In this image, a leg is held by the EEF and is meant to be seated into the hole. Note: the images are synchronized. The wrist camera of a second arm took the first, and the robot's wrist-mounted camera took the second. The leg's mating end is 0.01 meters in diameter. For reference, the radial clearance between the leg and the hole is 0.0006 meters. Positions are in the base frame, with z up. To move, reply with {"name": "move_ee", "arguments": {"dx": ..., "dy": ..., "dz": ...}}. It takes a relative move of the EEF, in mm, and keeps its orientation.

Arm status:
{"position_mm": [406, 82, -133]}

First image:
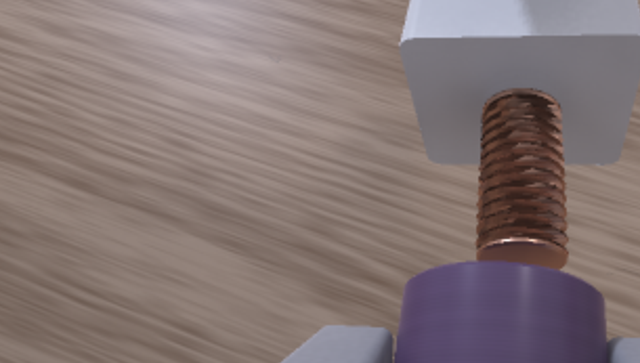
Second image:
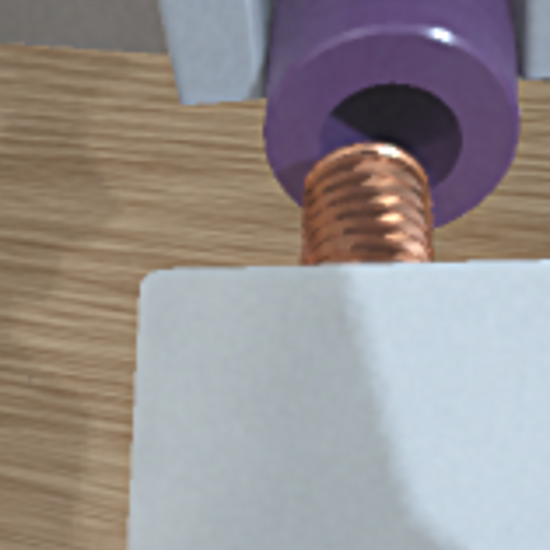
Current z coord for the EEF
-133
